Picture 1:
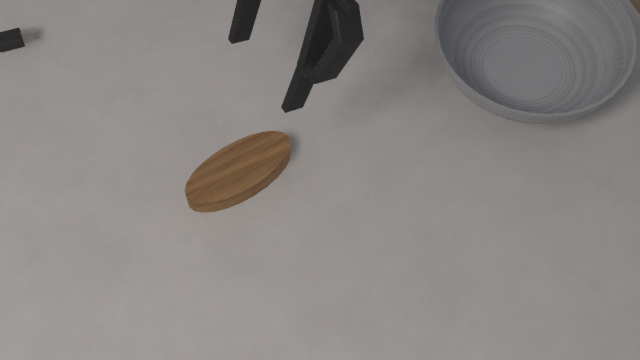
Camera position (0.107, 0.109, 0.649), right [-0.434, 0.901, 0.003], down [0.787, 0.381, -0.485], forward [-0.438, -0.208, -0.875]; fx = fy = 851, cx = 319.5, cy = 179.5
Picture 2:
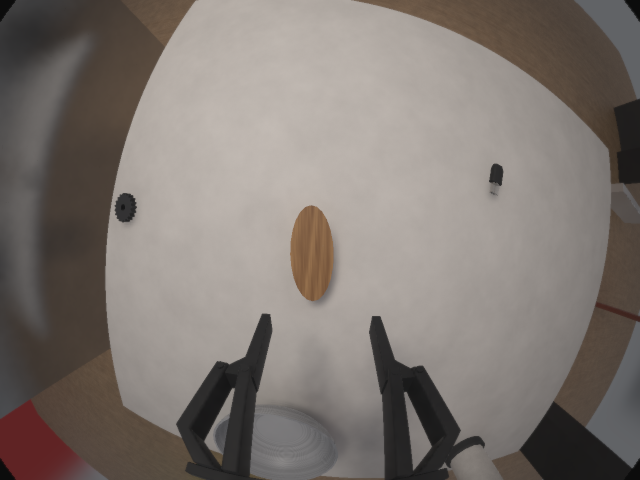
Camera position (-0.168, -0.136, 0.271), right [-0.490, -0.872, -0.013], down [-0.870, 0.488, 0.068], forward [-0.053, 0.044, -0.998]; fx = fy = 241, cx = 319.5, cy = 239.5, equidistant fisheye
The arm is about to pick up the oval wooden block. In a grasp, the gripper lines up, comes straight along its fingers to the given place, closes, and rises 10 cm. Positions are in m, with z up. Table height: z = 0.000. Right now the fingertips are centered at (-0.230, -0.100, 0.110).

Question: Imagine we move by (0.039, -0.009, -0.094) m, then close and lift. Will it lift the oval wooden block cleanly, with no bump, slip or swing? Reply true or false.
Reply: true

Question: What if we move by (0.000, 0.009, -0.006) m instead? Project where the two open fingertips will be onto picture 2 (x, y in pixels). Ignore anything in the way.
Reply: (263, 324) and (358, 327)

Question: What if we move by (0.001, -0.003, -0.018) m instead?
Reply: (278, 311) and (369, 312)

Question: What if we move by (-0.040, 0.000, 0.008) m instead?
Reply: (298, 369) and (393, 367)

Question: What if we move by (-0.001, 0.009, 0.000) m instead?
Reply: (261, 328) and (359, 331)
